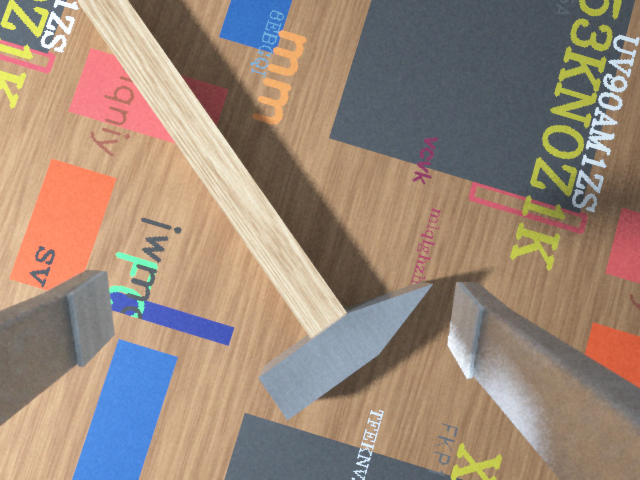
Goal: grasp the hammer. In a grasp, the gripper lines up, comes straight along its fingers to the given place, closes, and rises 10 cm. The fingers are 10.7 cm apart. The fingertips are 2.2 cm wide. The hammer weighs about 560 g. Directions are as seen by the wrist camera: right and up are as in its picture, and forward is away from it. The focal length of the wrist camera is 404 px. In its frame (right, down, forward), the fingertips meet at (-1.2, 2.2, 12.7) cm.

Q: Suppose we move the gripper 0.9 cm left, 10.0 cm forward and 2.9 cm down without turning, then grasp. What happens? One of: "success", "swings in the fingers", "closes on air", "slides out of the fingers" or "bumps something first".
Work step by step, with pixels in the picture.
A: Open fingertips: (188, 326) and (378, 332)
Their height above the table: 1.8 cm
Way in: a finger hits the hammer at (381, 350).
Answer: bumps something first
